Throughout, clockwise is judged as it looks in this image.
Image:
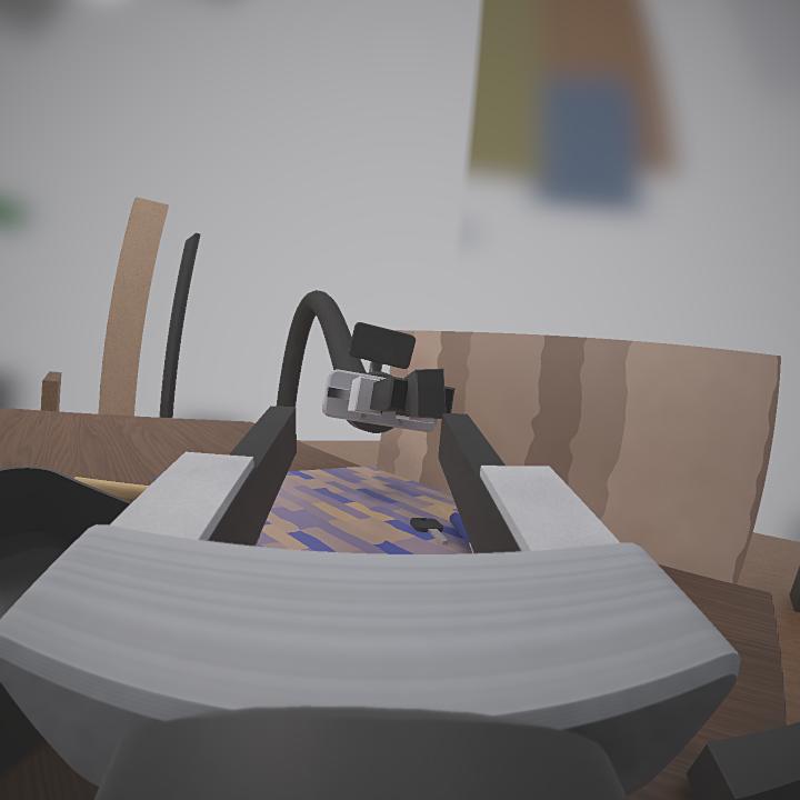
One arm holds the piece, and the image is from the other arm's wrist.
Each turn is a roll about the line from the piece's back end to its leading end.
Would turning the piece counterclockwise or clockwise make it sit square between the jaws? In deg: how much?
Clockwise, 12 degrees

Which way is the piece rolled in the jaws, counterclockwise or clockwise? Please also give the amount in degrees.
Counterclockwise, 12 degrees
